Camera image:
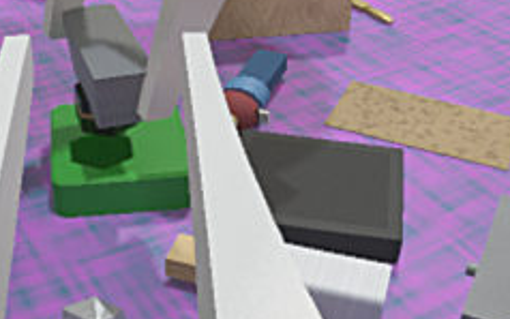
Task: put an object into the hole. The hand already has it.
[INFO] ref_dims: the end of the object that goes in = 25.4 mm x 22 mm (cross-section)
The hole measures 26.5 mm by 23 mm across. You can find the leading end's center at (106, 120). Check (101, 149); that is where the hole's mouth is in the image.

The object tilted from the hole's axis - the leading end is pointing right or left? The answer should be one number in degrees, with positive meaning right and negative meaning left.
-1.4

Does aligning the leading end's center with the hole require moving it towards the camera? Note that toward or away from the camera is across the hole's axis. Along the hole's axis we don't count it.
Yes

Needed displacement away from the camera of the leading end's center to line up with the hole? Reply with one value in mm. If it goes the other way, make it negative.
-8.3

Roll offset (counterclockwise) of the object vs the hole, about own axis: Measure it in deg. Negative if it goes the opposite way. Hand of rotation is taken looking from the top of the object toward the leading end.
9.6

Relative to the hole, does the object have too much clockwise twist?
No.

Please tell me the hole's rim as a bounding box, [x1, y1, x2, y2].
[70, 131, 132, 168]

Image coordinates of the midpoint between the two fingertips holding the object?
(101, 74)

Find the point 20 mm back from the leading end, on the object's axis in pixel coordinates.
(105, 74)

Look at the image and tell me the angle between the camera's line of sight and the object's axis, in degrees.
57.7

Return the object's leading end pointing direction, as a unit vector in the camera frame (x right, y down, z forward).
[0.04, 0.88, 0.47]

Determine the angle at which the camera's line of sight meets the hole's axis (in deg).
56.8

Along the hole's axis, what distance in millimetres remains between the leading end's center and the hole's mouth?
7.4 mm

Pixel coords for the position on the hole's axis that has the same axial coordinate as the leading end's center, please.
(100, 132)

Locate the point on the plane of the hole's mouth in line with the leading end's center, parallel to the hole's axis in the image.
(107, 137)

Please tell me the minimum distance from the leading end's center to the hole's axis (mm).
8.7

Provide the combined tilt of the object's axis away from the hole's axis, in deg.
1.9
